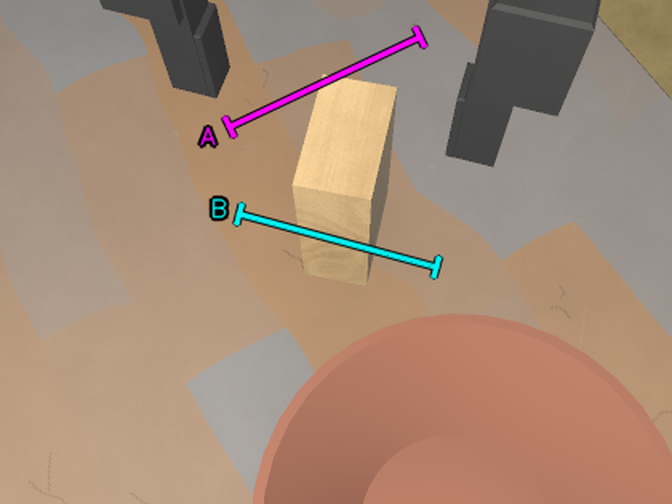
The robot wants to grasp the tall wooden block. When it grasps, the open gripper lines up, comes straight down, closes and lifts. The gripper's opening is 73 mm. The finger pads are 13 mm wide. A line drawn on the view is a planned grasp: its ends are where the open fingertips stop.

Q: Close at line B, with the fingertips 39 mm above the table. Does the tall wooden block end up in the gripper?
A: Yes.
